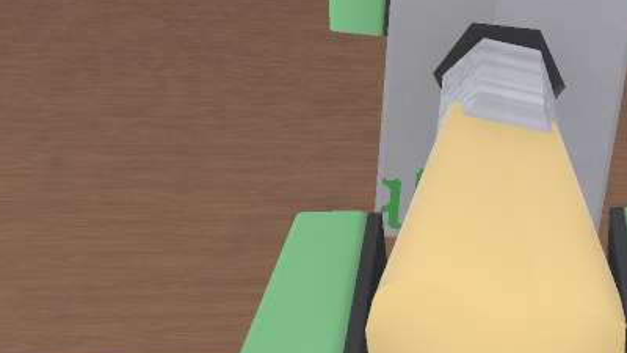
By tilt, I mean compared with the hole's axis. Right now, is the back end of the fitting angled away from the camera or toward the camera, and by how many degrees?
Away from the camera, 8 degrees
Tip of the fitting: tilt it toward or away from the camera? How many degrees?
Away, 8°
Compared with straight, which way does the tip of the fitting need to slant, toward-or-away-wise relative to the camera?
Away from the camera
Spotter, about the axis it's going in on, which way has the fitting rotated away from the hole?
Clockwise
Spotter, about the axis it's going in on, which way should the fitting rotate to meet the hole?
Counterclockwise
